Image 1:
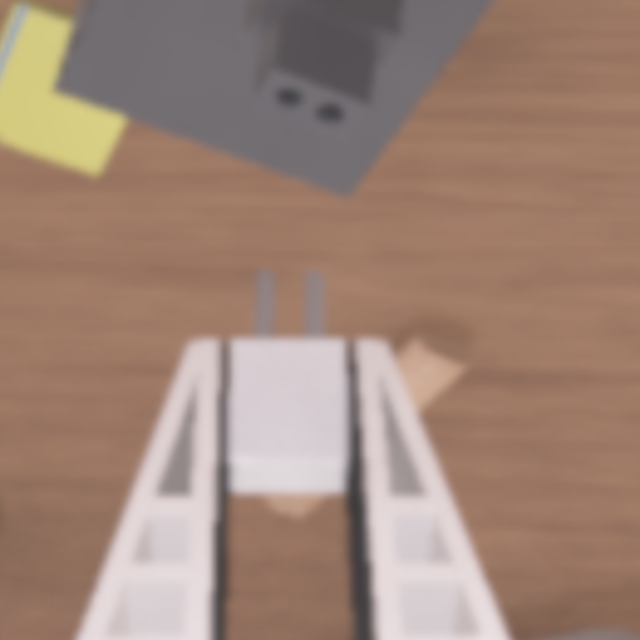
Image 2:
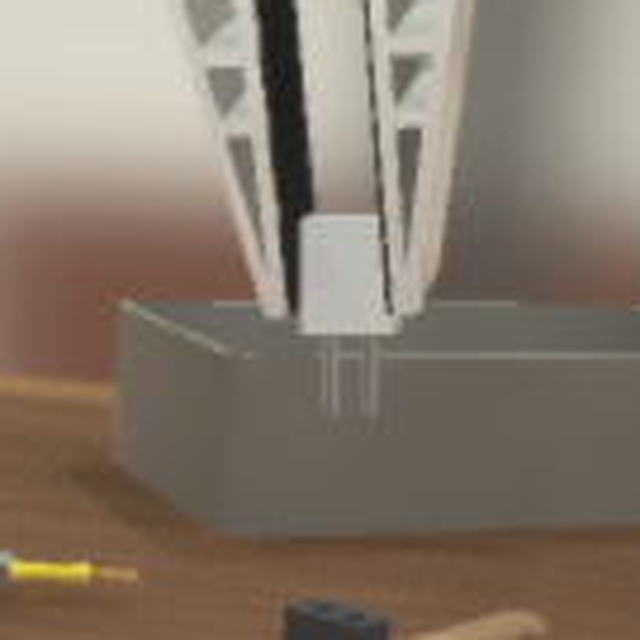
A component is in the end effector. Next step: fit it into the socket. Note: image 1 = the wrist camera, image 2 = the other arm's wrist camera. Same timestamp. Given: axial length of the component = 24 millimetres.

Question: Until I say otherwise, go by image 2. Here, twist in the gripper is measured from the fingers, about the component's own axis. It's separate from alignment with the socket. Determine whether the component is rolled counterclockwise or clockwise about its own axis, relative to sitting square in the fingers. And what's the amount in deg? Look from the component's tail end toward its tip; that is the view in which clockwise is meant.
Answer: Counterclockwise, 1°
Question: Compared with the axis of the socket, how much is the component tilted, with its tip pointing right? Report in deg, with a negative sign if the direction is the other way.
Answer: +5
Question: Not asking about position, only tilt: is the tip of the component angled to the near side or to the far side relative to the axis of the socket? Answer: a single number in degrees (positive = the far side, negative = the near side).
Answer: -2
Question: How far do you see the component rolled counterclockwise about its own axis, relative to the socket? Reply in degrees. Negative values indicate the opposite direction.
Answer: +23
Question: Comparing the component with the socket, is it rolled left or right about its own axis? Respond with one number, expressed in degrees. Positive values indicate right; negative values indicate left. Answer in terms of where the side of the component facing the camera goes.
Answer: +23
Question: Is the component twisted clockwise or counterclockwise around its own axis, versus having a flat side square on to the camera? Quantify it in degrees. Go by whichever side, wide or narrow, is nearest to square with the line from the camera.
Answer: Unclear from this view: somewhere between 18° clockwise and 22° counterclockwise. I'd look again from closer, or from another side.
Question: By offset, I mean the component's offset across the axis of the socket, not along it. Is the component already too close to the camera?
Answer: Yes
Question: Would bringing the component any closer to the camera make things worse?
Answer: Yes
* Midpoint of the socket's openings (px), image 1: [309, 106]
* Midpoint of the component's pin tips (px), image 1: [290, 276]
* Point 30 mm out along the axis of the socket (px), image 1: [281, 312]
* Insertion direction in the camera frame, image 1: [0.12, -0.84, 0.53]
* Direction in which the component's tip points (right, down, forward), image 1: [0.02, -0.85, 0.53]
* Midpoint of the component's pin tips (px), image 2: [351, 414]
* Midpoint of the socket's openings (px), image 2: [338, 612]
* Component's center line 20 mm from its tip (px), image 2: [351, 252]
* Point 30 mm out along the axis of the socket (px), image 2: [360, 384]
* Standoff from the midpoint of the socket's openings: 26.3 mm
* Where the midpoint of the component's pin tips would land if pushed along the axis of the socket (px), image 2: [332, 614]
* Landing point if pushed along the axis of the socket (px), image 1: [314, 98]
